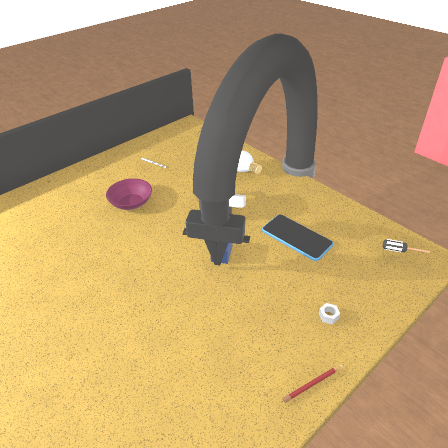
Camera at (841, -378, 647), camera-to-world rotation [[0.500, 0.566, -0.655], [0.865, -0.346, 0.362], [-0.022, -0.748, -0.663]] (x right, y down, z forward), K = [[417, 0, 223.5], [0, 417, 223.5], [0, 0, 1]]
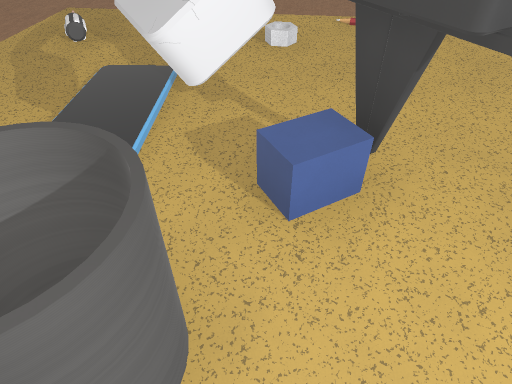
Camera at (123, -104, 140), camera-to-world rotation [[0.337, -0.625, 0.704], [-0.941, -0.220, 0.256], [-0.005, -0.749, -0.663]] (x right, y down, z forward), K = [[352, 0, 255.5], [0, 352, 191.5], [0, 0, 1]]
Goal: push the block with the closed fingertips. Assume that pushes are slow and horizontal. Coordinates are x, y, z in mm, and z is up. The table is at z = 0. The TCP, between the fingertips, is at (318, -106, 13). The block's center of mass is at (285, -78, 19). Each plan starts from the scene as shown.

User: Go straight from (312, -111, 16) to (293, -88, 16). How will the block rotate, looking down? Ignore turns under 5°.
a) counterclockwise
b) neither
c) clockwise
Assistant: b

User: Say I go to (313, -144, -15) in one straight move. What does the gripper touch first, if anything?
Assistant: The table

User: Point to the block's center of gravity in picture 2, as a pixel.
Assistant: (310, 162)
